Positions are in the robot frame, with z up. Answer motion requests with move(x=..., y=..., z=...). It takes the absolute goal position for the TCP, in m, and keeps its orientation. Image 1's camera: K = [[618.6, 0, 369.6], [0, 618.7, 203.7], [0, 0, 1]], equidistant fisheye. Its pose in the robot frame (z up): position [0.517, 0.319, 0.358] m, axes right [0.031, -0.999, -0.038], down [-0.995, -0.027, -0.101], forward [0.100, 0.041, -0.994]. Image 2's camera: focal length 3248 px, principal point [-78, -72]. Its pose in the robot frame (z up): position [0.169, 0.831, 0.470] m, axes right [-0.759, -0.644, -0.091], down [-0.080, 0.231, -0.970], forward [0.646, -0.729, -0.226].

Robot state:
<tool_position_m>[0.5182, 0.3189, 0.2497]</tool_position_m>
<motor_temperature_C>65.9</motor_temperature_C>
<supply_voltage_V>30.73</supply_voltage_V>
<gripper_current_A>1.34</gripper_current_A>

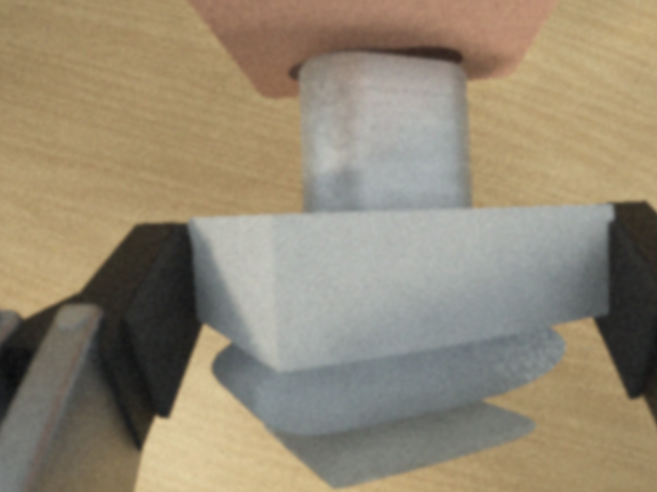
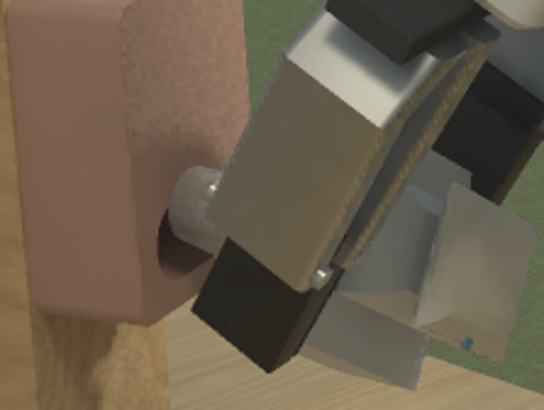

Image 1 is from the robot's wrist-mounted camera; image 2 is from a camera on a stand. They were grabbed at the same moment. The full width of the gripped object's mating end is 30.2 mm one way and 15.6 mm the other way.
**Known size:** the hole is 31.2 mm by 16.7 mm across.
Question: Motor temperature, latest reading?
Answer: 65.9 C
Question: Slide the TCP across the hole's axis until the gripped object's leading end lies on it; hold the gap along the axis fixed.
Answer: move(x=0.5180, y=0.3205, z=0.2460)
